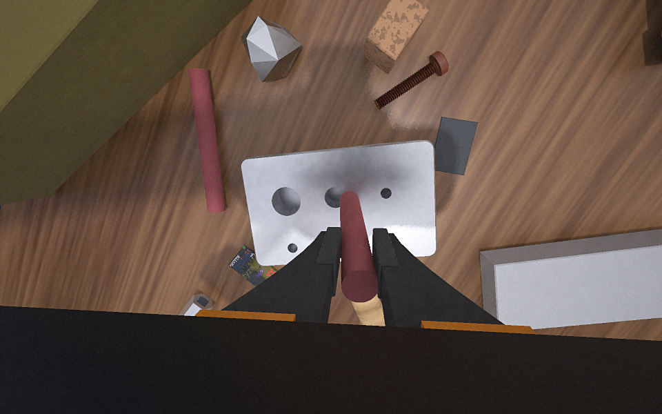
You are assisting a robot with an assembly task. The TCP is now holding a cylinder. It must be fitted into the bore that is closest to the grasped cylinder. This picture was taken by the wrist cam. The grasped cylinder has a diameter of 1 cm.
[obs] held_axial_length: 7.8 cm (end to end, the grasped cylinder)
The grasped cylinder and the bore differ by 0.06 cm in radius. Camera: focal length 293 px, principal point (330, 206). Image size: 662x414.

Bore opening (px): (335, 197)
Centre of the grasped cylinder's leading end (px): (349, 200)
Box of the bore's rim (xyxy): [324, 187, 345, 207]
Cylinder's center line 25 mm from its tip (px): (351, 217)
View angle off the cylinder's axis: 17.2 degrees
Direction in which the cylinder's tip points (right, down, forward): [0.02, -0.32, 0.95]
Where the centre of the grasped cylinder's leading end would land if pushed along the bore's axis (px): (349, 199)
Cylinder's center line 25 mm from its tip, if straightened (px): (347, 212)

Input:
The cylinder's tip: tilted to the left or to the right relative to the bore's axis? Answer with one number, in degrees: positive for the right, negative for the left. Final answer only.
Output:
-3.6

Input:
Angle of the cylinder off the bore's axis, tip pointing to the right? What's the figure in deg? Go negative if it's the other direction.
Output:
-3.6

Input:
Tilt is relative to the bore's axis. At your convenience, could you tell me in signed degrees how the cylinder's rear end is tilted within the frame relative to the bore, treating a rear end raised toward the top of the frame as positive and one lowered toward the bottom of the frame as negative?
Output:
-5.3°

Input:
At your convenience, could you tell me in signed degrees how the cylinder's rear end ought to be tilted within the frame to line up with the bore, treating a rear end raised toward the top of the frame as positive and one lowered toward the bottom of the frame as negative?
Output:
+5.3°

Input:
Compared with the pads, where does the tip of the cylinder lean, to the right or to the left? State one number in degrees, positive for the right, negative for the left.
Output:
-3.6

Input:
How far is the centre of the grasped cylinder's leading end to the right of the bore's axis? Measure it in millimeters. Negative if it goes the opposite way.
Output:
7.5
